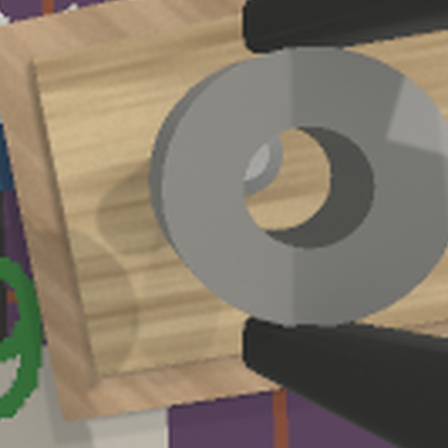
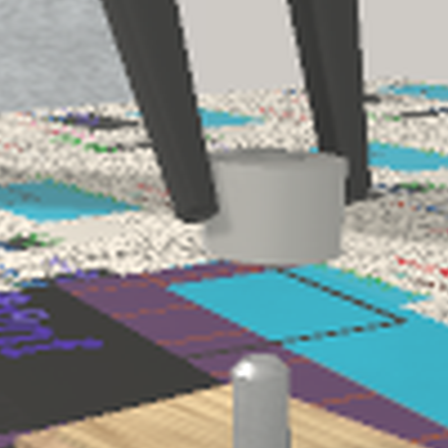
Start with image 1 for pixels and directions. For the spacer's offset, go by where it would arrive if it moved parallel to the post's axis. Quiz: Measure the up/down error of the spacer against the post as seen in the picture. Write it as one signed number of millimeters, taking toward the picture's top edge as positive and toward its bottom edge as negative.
-3.1 mm
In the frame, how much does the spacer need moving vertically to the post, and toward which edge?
3.1 mm, toward the top edge
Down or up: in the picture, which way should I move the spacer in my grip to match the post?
up
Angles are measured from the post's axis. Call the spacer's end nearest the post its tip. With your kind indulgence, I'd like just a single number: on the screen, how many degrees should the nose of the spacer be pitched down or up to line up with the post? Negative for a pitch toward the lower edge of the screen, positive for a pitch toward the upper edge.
-3.6°
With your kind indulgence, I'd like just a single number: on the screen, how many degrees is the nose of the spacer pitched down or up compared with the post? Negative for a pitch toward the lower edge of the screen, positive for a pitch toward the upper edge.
+3.6°
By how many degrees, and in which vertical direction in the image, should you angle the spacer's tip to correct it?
3.6° down
